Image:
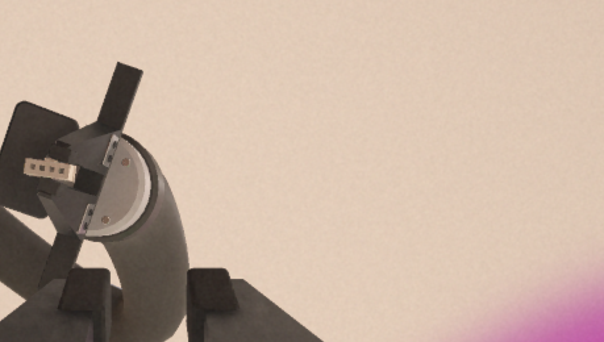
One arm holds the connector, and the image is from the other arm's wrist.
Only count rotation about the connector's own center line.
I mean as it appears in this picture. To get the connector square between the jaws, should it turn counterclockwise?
No
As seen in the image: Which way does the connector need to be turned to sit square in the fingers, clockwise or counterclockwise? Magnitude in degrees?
Clockwise, 12°
